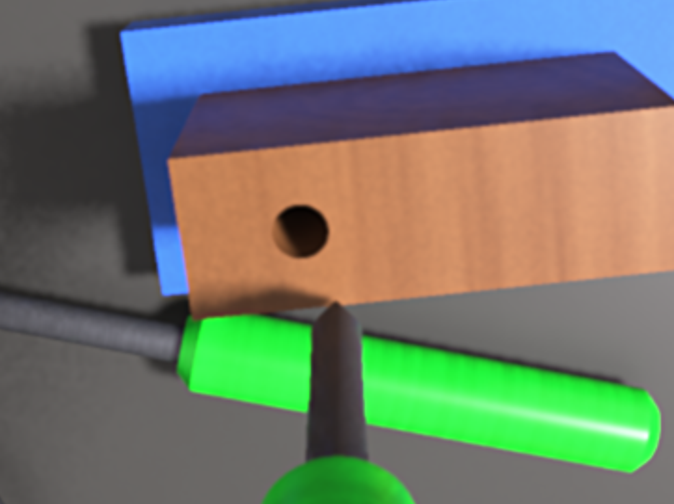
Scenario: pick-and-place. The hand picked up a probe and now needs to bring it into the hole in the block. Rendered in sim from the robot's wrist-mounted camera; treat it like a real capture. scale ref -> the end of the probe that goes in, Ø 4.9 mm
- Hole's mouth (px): (300, 231)
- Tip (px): (336, 304)
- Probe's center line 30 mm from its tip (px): (337, 453)
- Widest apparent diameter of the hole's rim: 57 px
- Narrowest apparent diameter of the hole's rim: 54 px
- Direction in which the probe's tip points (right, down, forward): [-0.04, -0.35, 0.93]
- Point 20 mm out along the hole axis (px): (295, 301)
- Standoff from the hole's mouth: 1.2 mm
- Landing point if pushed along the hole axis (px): (335, 299)
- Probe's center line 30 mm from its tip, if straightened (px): (337, 437)
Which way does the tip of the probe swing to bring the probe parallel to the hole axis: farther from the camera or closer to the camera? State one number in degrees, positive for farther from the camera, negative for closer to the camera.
3
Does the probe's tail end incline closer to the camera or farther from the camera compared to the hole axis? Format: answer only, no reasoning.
Farther
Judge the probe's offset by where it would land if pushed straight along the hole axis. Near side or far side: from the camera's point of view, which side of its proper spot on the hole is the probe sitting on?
Far side
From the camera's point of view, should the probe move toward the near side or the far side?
Toward the near side.
